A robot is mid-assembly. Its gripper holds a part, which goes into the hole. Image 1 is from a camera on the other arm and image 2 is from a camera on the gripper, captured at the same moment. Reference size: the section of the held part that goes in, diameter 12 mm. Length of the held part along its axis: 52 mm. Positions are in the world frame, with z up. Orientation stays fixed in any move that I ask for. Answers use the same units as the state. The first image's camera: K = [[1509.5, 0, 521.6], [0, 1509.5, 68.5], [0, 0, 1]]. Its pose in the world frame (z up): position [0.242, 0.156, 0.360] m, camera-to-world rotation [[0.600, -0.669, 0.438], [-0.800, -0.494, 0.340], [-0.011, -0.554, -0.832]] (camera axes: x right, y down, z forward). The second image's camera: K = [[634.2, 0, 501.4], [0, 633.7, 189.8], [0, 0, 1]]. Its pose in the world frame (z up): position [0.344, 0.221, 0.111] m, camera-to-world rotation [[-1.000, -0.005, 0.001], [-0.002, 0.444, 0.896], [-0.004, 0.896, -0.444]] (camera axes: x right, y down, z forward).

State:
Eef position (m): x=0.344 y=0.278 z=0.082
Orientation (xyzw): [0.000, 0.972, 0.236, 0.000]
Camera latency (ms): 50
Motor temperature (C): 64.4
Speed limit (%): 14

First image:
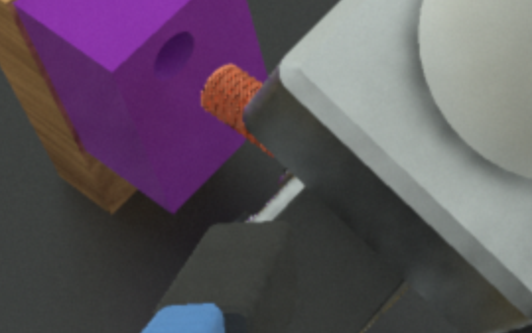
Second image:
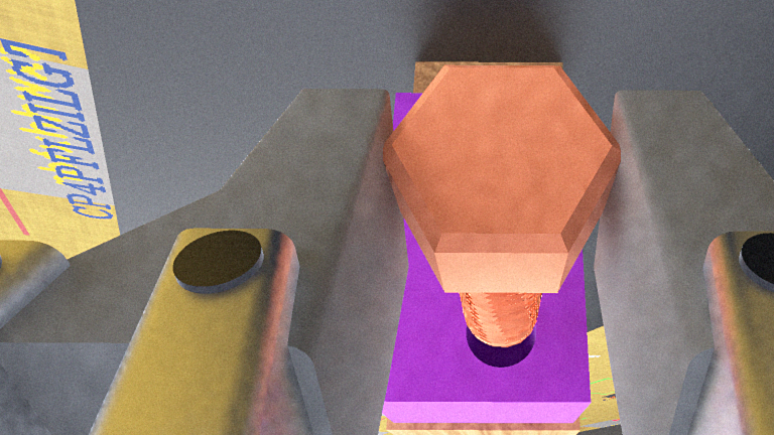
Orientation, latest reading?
[0.000, 0.972, 0.236, 0.000]
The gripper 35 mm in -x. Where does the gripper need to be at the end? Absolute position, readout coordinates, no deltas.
x=0.309 y=0.278 z=0.082
